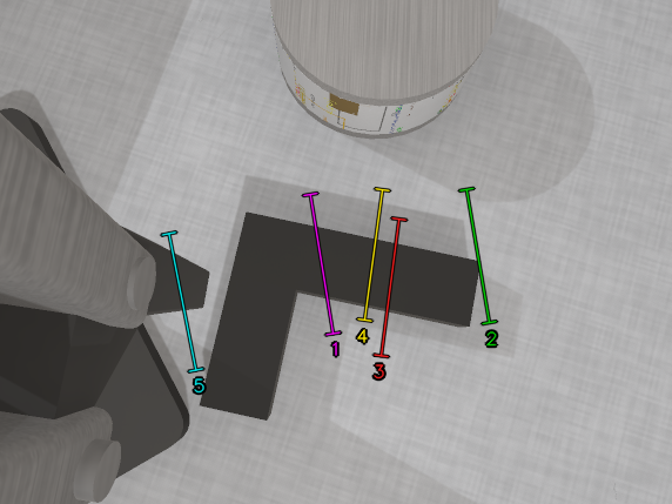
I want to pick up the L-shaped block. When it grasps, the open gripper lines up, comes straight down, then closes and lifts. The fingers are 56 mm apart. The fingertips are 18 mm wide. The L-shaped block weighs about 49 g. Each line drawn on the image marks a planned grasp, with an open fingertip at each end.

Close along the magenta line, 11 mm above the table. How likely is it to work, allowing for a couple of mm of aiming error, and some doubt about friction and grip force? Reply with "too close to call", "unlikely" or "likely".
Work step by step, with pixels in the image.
Open fingertips: (310, 194) and (333, 333)
Way in: clear.
The fingers overlap it by 3 mm from their tips.
Width at the pads: 34 mm
Once gripped, the pads press on it head-on.
Weight: about 49 g
Center of mass: (319, 296), 13 mm horizontally from the middle of where it's gripped
The pads can hold that.
Answer: likely
